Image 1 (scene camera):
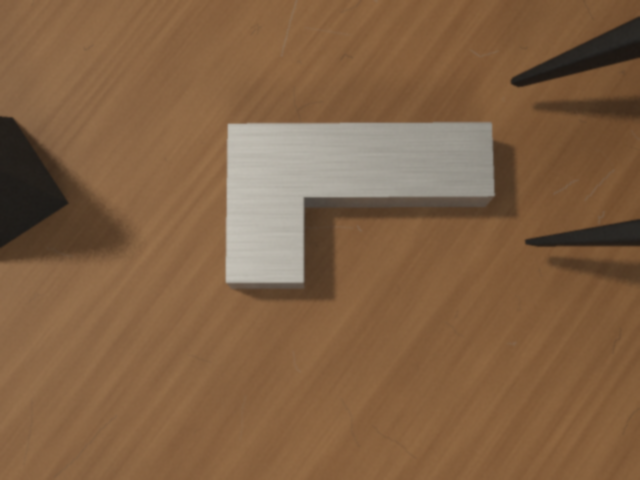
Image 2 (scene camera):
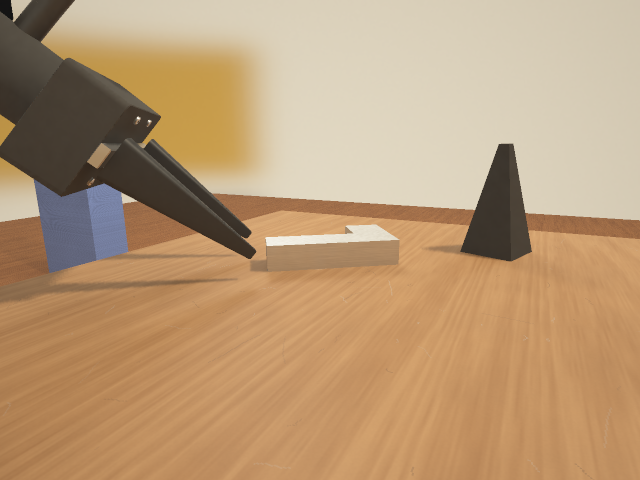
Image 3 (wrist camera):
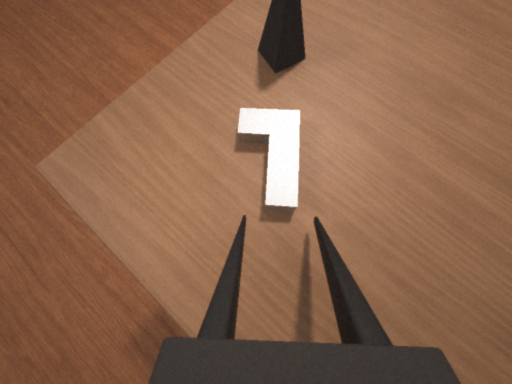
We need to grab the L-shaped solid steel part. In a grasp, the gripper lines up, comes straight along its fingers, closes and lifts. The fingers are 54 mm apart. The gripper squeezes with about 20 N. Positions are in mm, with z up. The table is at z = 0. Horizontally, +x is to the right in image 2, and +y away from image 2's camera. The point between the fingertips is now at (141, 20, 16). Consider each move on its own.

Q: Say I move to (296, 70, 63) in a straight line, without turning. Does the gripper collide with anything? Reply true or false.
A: false

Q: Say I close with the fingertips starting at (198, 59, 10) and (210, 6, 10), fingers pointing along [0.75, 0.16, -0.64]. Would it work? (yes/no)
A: yes

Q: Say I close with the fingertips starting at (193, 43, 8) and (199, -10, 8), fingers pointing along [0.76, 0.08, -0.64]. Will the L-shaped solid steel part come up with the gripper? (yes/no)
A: yes

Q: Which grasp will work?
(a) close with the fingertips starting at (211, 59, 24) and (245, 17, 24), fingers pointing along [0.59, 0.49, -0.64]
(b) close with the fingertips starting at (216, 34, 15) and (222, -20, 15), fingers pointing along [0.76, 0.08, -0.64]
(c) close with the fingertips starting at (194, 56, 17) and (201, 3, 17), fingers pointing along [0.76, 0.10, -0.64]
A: (c)

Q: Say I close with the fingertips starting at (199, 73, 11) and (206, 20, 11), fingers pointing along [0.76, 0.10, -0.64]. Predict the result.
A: A finger hits the L-shaped solid steel part on the way in.

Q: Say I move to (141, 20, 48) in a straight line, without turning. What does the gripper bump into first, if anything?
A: Nothing

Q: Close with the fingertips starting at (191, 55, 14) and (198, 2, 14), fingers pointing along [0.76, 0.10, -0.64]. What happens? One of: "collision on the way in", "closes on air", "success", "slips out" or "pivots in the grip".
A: success

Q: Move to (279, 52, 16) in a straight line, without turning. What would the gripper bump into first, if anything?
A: The L-shaped solid steel part

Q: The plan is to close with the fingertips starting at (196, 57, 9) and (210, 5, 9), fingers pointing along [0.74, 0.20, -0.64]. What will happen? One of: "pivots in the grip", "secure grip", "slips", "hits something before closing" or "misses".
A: secure grip

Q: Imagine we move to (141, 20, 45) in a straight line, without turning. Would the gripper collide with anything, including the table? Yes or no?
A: No
